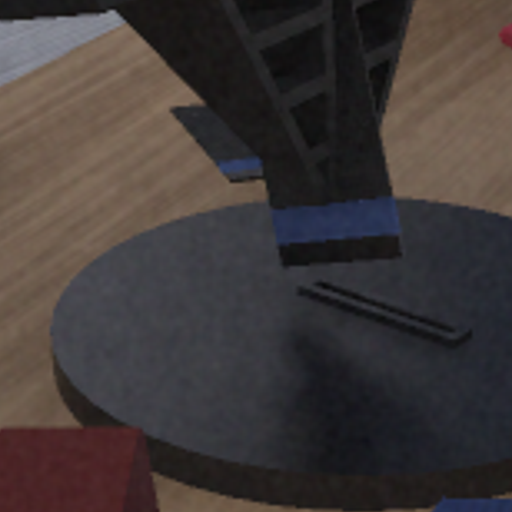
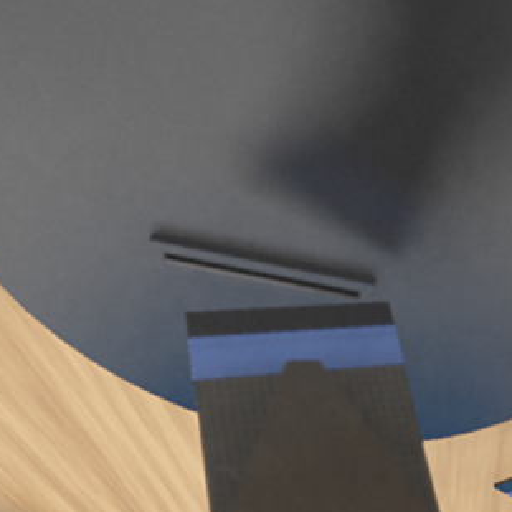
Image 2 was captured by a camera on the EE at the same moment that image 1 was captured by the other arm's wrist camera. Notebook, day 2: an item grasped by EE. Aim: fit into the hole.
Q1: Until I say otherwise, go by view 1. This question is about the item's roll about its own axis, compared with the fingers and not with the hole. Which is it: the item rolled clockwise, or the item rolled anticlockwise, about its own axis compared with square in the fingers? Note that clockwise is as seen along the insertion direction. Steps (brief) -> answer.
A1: Across its tip, its midline runs from (285, 266) to (403, 257)
Square in the fingers, that would run from (281, 267) to (407, 255)
So it's rolled about 4° clockwise
=> clockwise

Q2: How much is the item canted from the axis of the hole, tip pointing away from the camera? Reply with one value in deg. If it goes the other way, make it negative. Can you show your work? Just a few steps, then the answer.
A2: If it were straight, the item would be seen about 65° from end-on
It's seen about 83° from end-on
Its rear end leans 83 - 65 = 18° further from the camera, so its tip points nearer to the camera
=> -18

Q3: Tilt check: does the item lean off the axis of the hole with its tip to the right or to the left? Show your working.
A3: Tip at (342, 262)
10 mm back along its center line: (330, 203)
If it were straight, that would be at (343, 206)
The difference has a component of 13.3 px to the left
At about 6.08 px/mm, that's 13.3 / 6.08 = 2.2 mm
Its rear end leans asin(2.2 / 10) = 13° that way, so its tip points to the right
=> right

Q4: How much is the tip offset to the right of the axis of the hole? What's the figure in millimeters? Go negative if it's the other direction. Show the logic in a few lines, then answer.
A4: Tip at (342, 262), hole at (383, 305)
Gap along the axis ≈ 8.0 mm
Pushed straight in, it lands at (341, 305)
Its miss has a component of 41.4 px to the left
Scale that way ≈ 5.94 px/mm
Offset = 41.4 / 5.94 = 7.0 mm
=> -7.0

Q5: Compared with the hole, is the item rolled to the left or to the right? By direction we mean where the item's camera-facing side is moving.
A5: left
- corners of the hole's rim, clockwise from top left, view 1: (313, 284), (318, 281), (456, 328), (451, 331)
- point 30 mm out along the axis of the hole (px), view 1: (387, 139)
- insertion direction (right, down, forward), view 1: [-0.03, 0.90, 0.44]
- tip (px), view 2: (290, 308)
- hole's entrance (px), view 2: (261, 276)
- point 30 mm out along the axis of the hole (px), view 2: (210, 453)
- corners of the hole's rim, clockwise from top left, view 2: (164, 253), (358, 292), (357, 299), (165, 260)
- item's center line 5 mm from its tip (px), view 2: (296, 339)
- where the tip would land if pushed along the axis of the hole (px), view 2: (301, 265)
